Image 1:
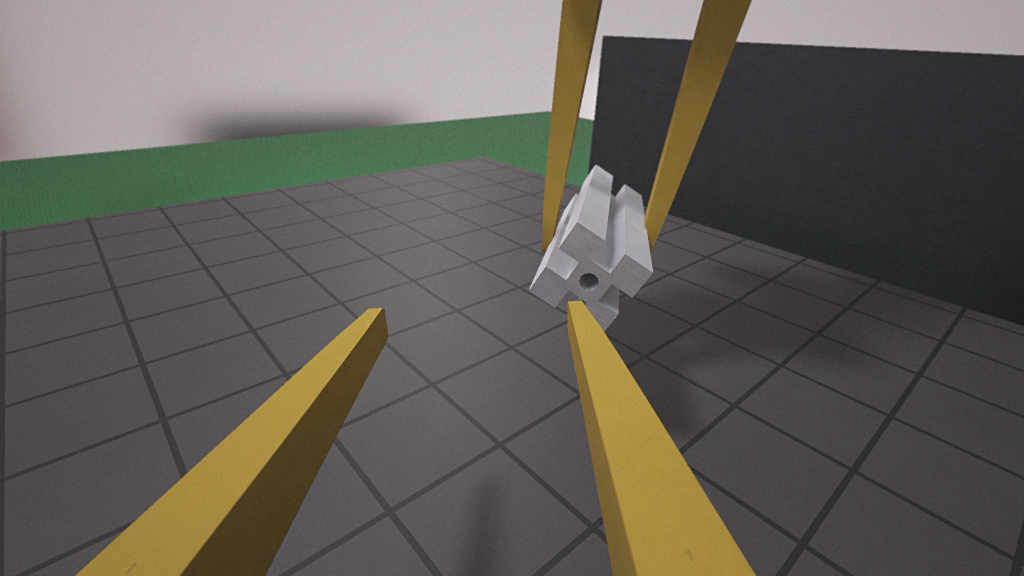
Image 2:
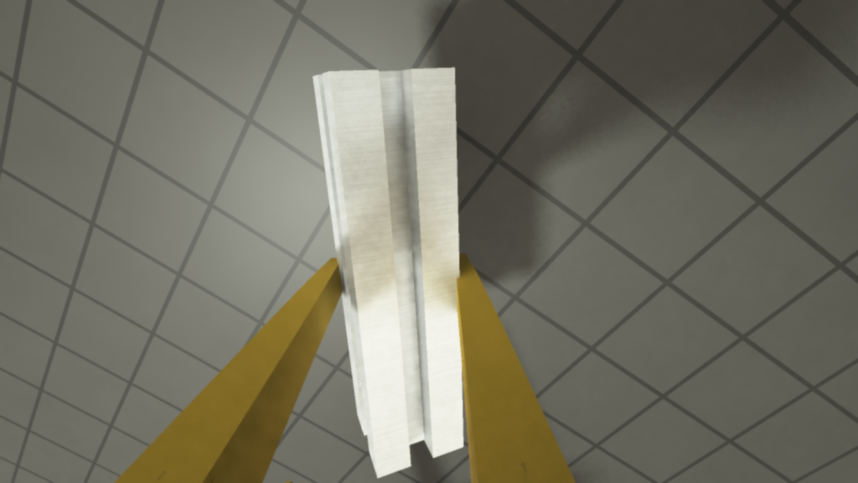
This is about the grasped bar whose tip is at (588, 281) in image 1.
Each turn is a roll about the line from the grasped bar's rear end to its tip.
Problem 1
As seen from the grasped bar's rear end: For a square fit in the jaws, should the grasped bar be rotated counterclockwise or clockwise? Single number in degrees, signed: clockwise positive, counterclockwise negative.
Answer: 22
